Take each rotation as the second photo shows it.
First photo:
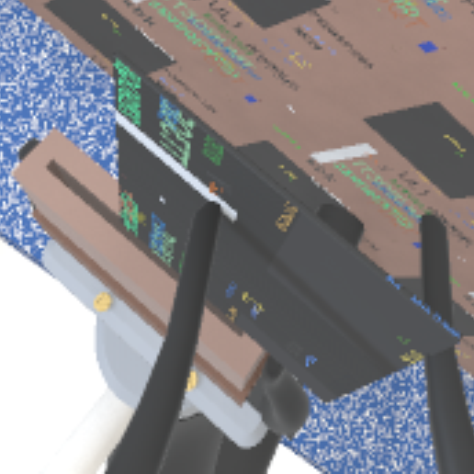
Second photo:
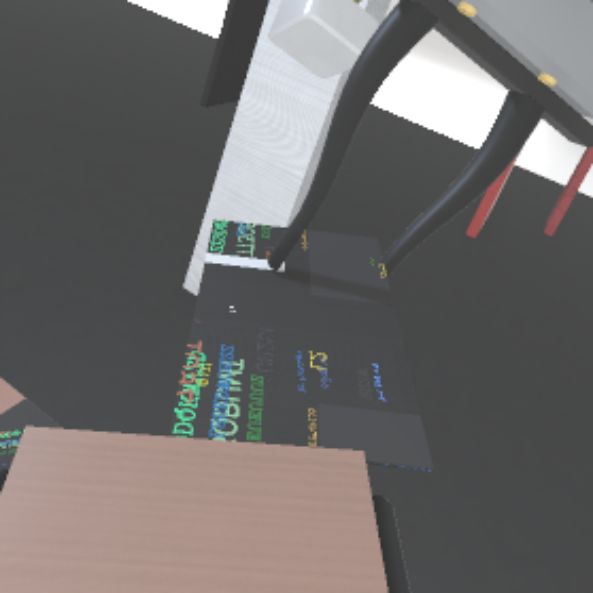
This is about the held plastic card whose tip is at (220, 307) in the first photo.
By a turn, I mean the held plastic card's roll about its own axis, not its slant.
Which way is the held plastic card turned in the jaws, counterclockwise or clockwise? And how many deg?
Counterclockwise, 32 degrees
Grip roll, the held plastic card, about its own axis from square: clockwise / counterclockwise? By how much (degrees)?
Counterclockwise, 32 degrees
